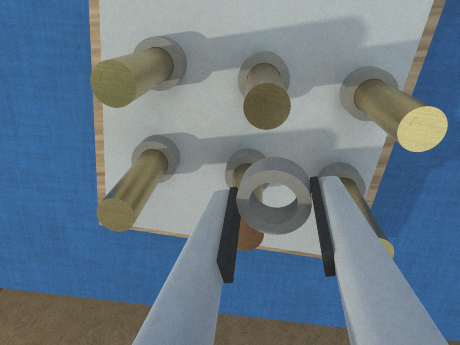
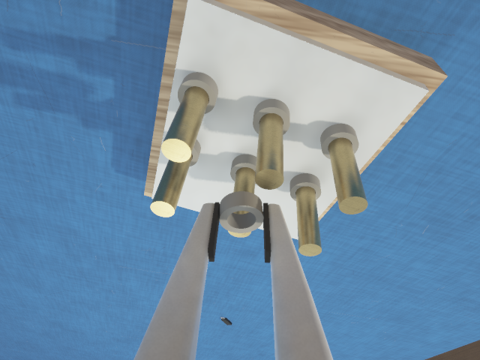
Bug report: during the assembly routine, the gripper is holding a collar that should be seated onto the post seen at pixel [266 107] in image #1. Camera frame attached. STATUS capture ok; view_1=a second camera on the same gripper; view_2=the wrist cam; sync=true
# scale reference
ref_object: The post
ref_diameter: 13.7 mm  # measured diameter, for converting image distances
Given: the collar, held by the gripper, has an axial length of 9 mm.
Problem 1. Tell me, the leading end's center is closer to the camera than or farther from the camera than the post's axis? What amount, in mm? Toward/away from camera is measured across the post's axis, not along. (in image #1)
25 mm farther
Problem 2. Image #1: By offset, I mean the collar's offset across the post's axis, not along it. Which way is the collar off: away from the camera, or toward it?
away
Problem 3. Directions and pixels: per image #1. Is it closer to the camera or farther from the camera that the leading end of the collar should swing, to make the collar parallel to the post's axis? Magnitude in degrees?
1° farther
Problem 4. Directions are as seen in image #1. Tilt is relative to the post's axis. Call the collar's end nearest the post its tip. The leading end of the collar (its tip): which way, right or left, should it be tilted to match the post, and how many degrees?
Left, 7°
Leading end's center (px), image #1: [275, 188]
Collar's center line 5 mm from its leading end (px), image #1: [274, 196]
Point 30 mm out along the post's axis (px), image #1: [270, 141]
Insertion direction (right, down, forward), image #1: [0.07, -0.42, 0.91]
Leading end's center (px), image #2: [240, 205]
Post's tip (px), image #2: [239, 230]
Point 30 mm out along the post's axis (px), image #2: [233, 279]
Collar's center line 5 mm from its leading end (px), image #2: [241, 212]
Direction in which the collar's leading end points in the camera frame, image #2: [-0.03, -0.70, 0.72]
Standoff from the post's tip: 2 mm
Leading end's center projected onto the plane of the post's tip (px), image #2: [241, 201]
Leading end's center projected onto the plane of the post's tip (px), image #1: [275, 184]
